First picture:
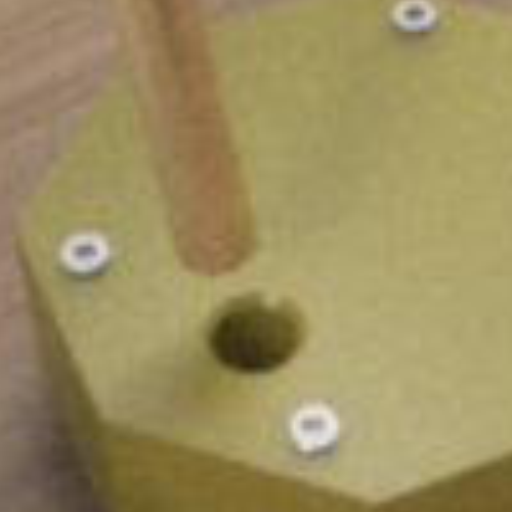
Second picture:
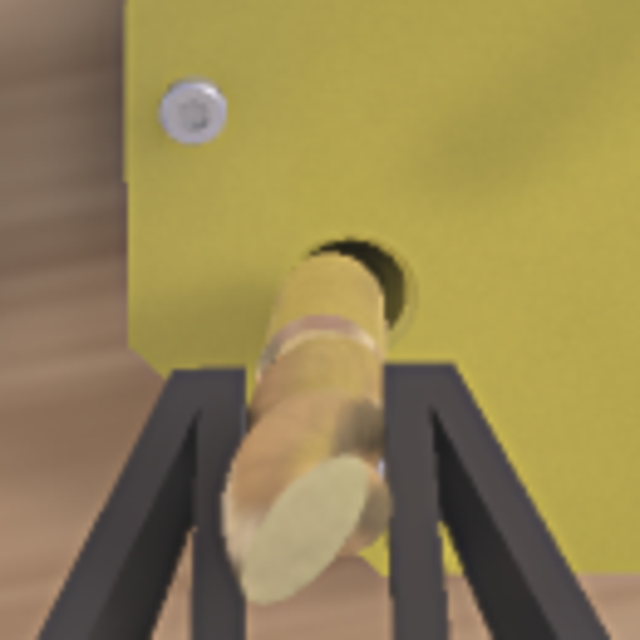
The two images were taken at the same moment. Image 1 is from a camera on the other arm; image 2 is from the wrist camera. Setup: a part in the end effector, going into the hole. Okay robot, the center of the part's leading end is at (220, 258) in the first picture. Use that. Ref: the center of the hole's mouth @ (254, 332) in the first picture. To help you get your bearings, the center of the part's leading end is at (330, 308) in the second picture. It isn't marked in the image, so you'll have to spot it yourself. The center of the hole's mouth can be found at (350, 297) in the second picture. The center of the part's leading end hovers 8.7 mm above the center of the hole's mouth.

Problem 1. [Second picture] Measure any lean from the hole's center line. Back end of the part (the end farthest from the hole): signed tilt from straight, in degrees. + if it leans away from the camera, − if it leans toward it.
-21°

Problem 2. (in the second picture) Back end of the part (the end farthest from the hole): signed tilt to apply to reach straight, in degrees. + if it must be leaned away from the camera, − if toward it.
21°

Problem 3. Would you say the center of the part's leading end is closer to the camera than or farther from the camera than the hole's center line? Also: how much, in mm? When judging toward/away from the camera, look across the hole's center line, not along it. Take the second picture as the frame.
3.7 mm closer

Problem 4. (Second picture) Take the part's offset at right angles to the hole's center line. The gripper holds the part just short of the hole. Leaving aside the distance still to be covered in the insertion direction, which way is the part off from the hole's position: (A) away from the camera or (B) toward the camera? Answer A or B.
B

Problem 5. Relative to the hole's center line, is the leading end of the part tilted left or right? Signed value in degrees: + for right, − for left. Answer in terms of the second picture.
1
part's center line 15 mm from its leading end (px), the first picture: (187, 126)
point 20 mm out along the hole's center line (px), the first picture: (243, 199)
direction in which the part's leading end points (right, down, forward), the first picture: [0.17, 0.87, 0.45]
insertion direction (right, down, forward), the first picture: [-0.01, 0.70, 0.72]
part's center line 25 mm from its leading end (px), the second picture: (325, 352)
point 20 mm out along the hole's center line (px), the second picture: (356, 427)
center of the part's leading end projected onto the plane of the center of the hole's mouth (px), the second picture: (328, 256)
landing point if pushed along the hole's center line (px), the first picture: (226, 313)
